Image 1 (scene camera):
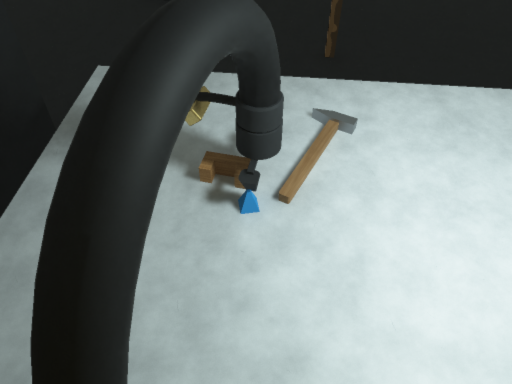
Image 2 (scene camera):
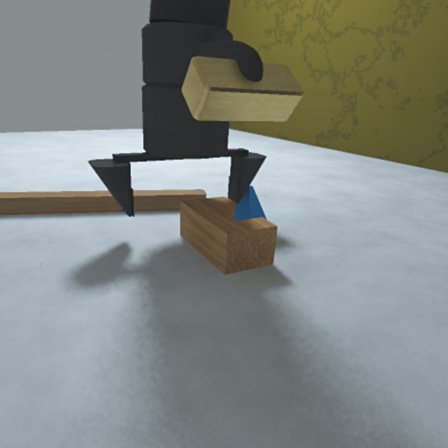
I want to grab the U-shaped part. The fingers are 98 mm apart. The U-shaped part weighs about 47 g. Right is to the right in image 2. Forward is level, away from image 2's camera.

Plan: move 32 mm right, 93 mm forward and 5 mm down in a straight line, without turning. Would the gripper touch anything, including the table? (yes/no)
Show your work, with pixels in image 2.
Path of the gripper's tip: [184, 207] to [221, 188]
Height above the table: 20 mm to 15 mm
After 3 mm, a finger hits the pyramid at [244, 185].
Answer: yes
